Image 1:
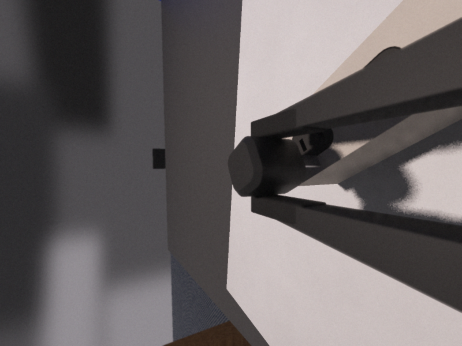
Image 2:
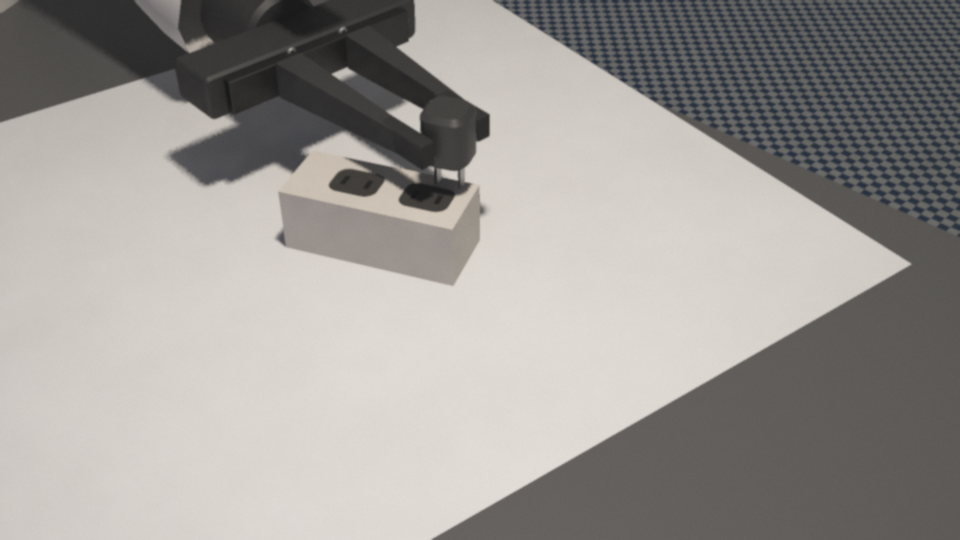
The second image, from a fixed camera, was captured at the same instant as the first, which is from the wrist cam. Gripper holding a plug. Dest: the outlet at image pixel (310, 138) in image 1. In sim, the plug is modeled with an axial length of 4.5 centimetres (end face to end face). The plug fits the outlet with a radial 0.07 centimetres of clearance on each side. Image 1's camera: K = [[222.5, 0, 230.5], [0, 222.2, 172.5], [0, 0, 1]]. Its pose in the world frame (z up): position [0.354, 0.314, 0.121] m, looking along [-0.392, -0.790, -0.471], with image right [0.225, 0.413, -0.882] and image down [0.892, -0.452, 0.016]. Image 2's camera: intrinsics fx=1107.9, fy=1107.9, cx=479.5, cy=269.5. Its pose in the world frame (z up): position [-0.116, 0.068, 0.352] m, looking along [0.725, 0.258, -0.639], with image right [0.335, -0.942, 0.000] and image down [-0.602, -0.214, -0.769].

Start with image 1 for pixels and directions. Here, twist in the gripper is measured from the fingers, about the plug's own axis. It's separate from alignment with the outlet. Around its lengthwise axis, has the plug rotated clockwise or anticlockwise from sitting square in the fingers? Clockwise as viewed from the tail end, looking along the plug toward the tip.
anticlockwise
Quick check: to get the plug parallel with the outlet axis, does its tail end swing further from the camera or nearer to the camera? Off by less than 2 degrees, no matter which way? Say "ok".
ok
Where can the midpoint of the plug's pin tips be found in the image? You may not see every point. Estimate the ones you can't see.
(309, 167)
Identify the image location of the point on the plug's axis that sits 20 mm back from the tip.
(281, 167)
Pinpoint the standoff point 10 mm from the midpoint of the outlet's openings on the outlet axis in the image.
(297, 137)
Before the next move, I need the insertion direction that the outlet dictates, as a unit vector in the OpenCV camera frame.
[0.88, -0.02, 0.47]
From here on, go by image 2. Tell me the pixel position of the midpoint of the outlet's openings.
(426, 197)
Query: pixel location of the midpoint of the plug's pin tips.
(449, 183)
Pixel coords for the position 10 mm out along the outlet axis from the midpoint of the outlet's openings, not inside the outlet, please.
(426, 180)
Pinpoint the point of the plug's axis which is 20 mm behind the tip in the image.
(448, 150)
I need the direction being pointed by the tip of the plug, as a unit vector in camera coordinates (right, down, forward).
[0.00, 0.77, 0.64]
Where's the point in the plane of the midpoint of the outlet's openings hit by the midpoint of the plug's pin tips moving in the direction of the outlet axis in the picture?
(449, 184)
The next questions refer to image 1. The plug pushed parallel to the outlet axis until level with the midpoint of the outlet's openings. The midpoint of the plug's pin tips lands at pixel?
(310, 167)
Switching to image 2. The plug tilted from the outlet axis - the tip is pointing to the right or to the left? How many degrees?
0.2 degrees right
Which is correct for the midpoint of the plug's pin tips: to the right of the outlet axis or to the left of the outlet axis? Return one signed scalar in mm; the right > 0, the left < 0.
+11.8
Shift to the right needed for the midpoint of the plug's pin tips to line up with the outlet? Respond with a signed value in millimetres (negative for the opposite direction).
-11.8
